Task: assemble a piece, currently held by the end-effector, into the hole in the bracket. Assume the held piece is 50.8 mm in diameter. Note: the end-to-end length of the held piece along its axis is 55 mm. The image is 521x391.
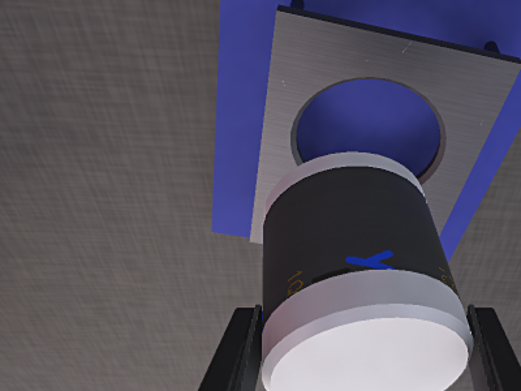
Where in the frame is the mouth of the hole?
(368, 146)

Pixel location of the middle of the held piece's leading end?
(344, 211)

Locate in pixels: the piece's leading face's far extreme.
(345, 258)

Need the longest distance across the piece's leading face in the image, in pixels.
148 px

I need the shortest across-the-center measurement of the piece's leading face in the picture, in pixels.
104 px

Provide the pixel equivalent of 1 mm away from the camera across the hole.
2.0

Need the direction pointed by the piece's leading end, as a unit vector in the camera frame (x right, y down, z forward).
[-0.14, -0.66, 0.74]

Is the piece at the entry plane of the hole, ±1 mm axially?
No

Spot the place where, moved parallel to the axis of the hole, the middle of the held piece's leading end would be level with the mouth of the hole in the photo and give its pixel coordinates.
(348, 126)

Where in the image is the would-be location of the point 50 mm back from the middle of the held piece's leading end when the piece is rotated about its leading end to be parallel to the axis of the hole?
(338, 357)

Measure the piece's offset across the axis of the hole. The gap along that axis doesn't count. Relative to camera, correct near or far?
Far

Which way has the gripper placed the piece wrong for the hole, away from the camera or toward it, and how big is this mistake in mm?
Toward the camera, 9.1 mm.

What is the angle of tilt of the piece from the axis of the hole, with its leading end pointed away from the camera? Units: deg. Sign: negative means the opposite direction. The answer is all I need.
0

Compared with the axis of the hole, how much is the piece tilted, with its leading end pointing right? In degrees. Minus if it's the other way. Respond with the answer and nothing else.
-8

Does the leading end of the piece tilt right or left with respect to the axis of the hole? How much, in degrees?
Left, 8°

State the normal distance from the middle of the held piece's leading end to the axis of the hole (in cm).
1.21 cm
